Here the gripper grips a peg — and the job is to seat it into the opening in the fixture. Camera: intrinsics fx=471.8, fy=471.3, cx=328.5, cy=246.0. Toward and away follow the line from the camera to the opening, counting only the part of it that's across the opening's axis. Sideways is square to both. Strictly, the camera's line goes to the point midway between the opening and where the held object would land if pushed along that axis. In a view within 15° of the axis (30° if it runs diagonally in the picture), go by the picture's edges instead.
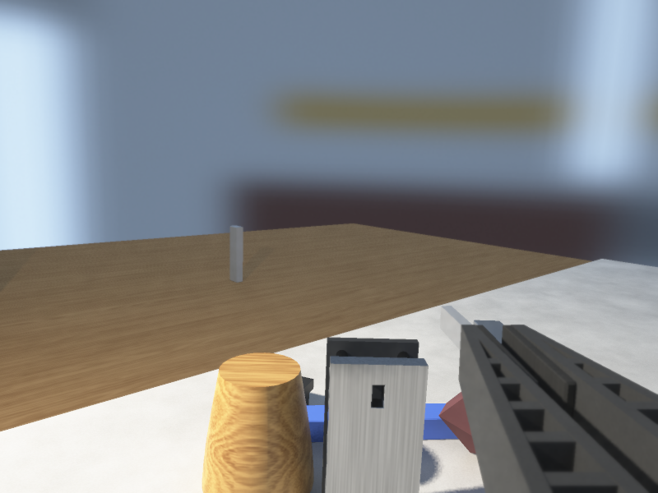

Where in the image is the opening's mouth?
(378,396)
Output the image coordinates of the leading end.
(445,317)
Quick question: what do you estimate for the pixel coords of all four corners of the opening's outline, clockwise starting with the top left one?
(372,385), (384,385), (383,407), (371,407)
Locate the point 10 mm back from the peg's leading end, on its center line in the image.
(455,326)
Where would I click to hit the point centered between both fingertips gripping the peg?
(490,352)
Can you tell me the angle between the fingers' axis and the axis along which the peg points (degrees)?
4.5°
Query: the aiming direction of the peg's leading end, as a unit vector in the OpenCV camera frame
[-0.08, -0.17, 0.98]
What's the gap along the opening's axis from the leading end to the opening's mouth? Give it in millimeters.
12 mm
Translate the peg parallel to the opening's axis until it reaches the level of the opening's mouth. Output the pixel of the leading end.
(437,306)
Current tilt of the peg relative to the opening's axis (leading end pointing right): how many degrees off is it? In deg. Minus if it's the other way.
-2.8
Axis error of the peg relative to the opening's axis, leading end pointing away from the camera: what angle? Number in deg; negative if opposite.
-1.6
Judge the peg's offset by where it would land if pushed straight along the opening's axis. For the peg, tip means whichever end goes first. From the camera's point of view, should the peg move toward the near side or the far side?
Toward the far side.
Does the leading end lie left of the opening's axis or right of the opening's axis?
Right
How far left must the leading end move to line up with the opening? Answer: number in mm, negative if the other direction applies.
34
